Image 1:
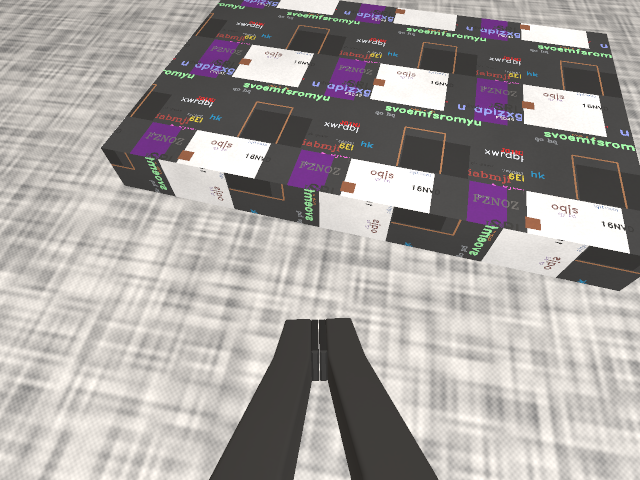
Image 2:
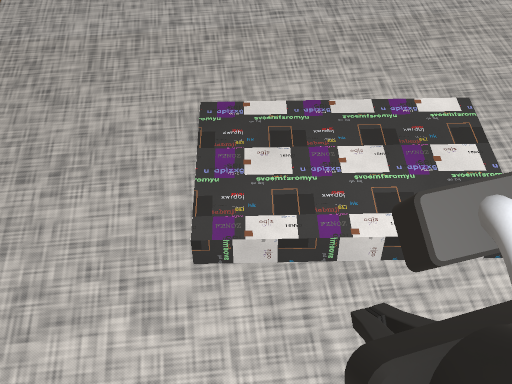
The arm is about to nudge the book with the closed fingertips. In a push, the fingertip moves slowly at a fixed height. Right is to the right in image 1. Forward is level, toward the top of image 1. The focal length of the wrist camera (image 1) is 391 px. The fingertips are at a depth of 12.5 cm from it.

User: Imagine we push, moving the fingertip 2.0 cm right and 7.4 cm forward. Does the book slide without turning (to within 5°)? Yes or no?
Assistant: Yes

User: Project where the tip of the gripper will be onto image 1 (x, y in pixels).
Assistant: (366, 164)

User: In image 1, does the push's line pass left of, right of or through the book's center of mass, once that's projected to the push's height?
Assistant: Through it
